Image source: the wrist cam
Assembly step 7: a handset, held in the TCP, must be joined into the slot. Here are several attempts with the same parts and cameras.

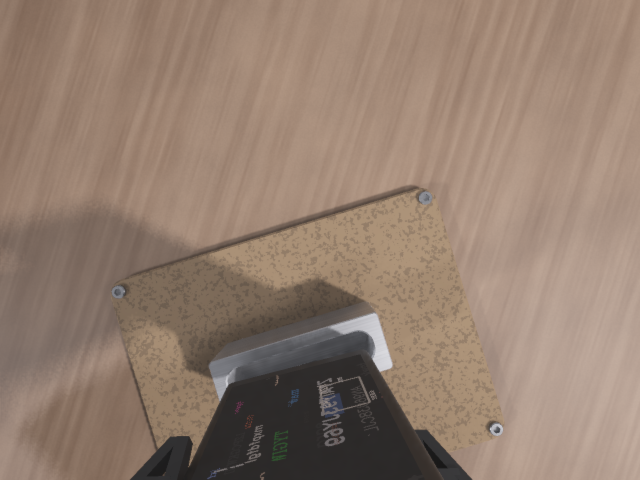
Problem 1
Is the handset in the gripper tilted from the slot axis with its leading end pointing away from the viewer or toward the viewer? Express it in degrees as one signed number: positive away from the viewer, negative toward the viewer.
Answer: 0.0

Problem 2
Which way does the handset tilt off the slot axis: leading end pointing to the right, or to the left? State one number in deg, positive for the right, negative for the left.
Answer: -3.3

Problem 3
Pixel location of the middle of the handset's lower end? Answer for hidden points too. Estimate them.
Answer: (299, 375)

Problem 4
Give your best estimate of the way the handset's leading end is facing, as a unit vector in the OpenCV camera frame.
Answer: [-0.05, -0.01, 1.00]

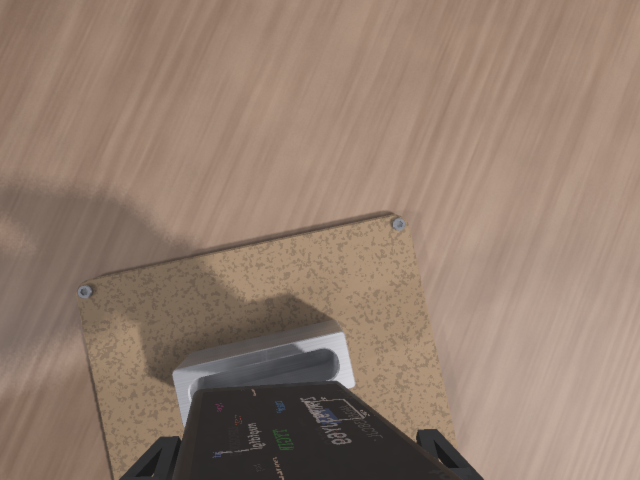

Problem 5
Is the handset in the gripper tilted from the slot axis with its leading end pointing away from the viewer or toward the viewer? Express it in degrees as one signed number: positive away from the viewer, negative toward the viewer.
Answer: 7.0

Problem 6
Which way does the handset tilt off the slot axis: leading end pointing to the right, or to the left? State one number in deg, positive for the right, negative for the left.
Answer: -9.3

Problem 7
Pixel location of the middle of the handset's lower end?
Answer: (270, 395)

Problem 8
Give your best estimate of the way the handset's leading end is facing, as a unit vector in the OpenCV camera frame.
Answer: [-0.25, 0.12, 0.96]

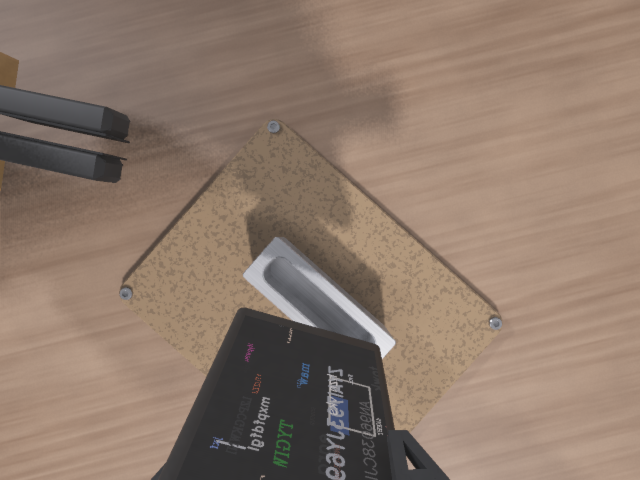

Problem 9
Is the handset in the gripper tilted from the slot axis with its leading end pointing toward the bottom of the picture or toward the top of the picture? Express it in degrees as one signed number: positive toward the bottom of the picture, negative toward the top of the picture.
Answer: -19.2

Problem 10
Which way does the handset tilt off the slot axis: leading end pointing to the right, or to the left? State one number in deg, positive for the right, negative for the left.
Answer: 1.9

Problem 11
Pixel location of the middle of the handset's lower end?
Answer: (308, 334)

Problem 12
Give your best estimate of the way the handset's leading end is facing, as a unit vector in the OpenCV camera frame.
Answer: [0.04, -0.33, 0.94]

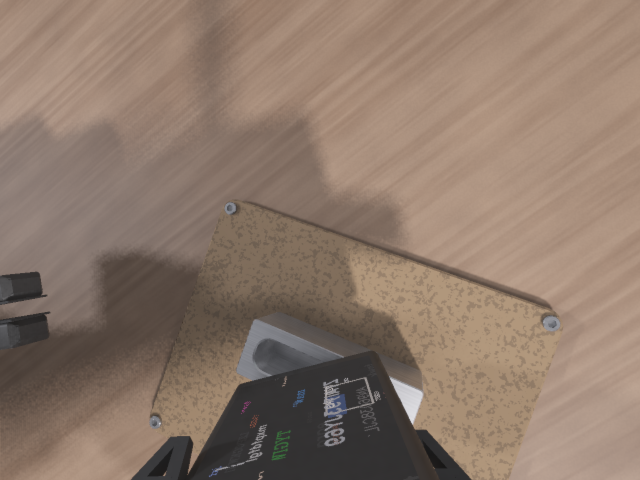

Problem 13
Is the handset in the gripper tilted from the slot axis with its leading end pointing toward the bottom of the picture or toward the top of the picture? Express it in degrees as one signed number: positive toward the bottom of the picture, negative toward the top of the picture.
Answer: -4.3

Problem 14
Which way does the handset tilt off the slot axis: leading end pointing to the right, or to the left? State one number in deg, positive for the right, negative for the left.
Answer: -13.2

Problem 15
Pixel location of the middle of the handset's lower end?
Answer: (308, 376)

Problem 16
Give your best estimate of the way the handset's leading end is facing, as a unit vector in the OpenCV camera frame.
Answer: [0.00, 0.00, 1.00]

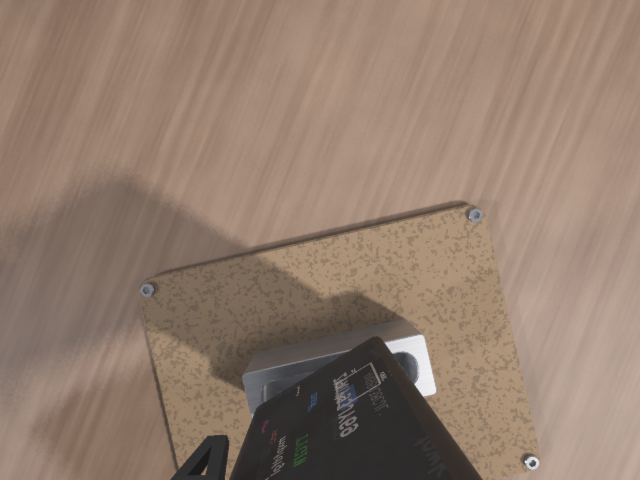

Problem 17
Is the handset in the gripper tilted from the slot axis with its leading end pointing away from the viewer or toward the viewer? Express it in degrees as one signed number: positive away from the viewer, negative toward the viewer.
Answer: 1.5

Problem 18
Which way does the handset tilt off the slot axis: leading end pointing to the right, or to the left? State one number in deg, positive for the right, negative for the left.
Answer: -0.6

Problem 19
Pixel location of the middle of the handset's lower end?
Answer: (320, 380)

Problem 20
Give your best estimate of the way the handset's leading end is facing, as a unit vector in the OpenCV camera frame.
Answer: [-0.01, 0.02, 1.00]

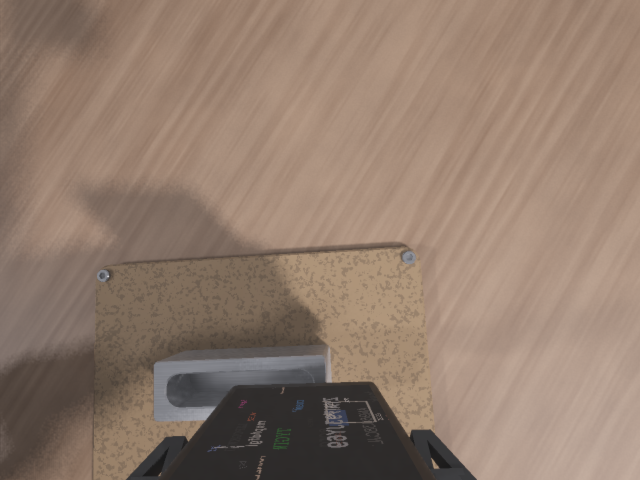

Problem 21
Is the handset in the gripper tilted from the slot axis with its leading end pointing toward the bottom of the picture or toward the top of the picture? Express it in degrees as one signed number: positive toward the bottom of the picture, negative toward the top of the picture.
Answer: 0.2

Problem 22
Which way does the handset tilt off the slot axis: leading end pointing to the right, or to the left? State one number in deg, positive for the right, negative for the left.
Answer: -6.0

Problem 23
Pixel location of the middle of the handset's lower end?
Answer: (303, 393)

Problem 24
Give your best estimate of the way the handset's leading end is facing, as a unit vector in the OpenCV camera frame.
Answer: [-0.02, 0.12, 0.99]

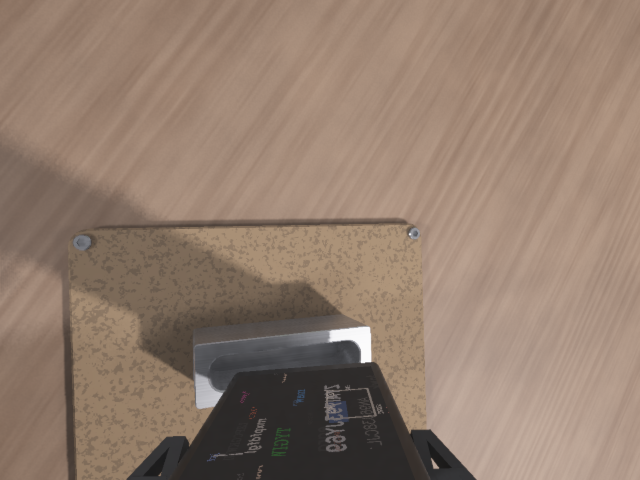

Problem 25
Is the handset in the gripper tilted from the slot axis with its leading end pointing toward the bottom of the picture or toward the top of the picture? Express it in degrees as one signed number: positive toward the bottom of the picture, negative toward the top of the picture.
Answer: -0.6

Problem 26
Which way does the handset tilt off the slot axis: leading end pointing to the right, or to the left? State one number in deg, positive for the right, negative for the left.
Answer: 19.1

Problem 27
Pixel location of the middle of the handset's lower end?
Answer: (306, 376)

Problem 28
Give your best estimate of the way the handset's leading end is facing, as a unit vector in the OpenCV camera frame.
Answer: [0.00, 0.00, 1.00]

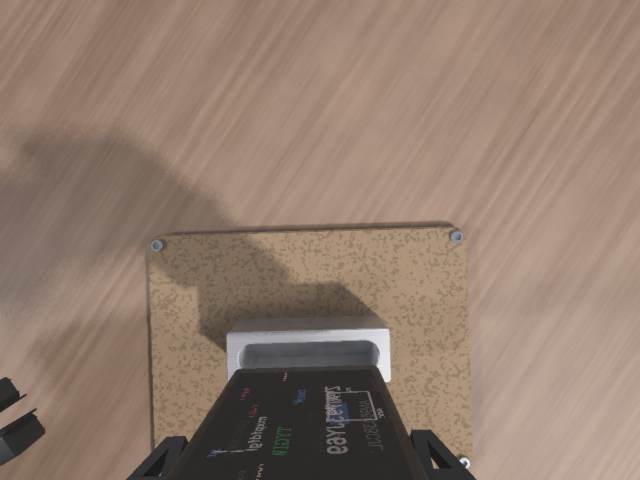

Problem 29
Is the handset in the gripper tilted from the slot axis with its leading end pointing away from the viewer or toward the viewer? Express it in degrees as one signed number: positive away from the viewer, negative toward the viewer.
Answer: 0.0

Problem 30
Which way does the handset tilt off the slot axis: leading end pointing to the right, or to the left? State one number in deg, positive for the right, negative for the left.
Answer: 0.0

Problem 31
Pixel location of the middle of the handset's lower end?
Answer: (306, 376)

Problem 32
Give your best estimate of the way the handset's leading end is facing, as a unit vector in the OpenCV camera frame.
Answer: [0.00, 0.00, 1.00]
